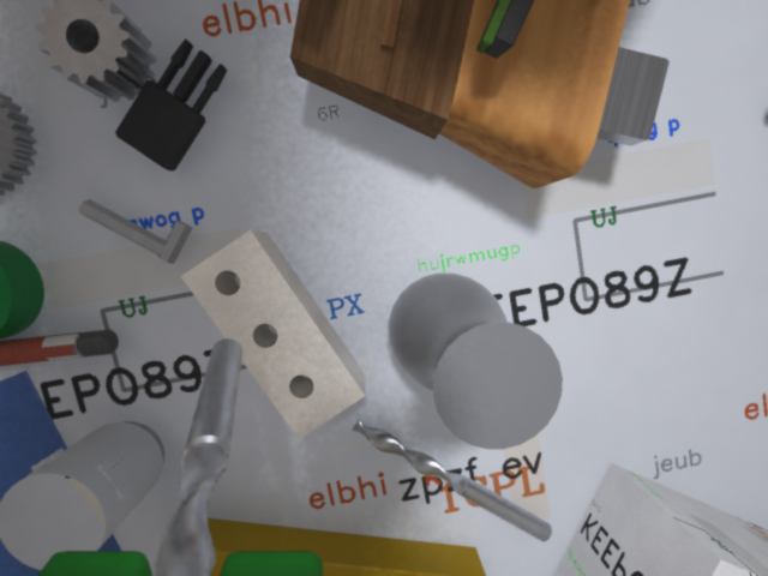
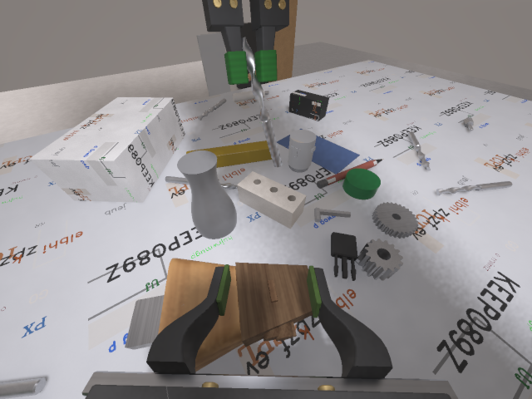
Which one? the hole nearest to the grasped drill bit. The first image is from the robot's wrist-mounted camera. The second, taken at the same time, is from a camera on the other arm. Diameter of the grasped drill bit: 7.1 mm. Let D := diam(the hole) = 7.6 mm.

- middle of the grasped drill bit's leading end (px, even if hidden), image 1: (227, 350)
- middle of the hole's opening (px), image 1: (265, 335)
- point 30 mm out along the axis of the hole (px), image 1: (237, 360)
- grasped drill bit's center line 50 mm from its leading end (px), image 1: (195, 512)
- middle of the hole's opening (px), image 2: (273, 189)
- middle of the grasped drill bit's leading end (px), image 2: (278, 165)
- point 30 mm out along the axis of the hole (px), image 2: (274, 164)
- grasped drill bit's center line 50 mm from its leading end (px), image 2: (260, 102)
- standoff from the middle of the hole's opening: 29.3 mm
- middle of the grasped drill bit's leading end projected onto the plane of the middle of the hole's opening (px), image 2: (277, 190)
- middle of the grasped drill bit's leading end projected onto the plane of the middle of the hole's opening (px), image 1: (257, 328)
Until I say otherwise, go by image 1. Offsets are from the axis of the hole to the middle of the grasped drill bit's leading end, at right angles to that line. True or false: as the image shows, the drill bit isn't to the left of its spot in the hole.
False
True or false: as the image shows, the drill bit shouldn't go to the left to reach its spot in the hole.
True
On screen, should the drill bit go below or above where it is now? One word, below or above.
below
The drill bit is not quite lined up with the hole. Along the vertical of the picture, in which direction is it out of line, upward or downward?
Upward
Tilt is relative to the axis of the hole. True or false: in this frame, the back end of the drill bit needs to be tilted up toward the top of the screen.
True
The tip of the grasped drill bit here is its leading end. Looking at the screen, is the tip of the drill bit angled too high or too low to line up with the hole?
Too high
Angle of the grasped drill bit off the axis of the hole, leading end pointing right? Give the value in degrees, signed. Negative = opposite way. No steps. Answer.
-11
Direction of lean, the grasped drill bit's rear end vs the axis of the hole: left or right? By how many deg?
right, 11°
